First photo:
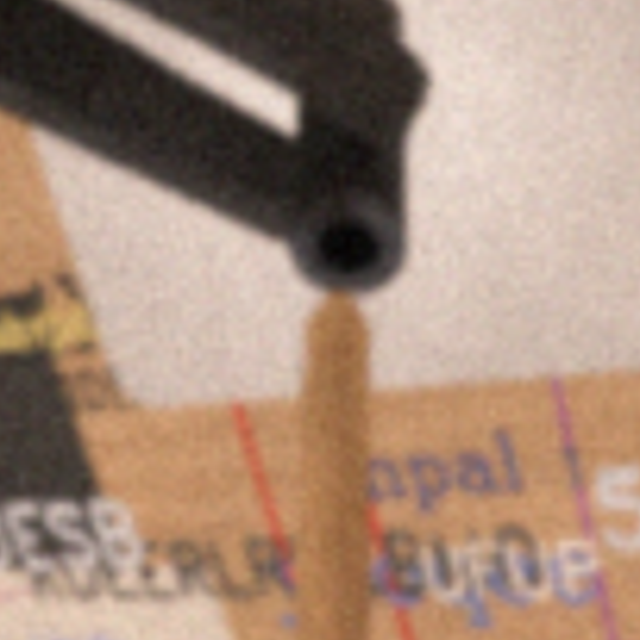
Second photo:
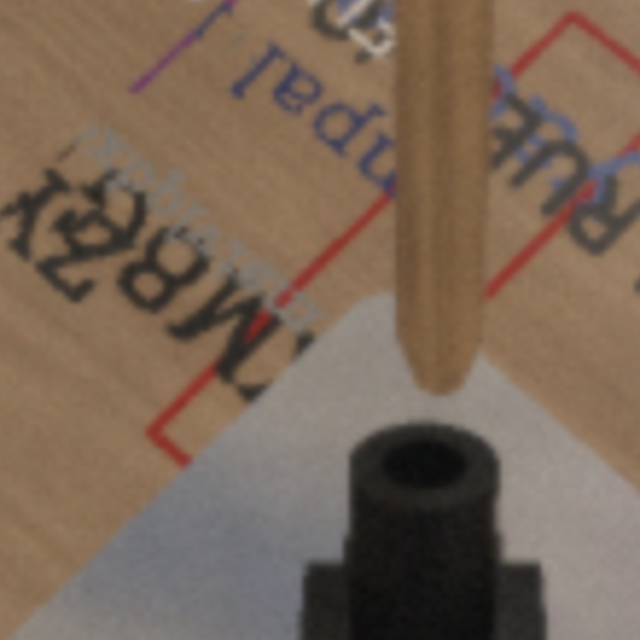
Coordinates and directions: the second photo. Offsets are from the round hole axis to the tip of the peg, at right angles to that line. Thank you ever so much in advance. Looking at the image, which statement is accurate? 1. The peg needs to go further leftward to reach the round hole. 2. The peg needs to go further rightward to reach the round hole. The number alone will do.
1

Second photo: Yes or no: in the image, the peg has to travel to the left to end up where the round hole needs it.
Yes

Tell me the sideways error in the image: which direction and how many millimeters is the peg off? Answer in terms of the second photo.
Right, 1 mm
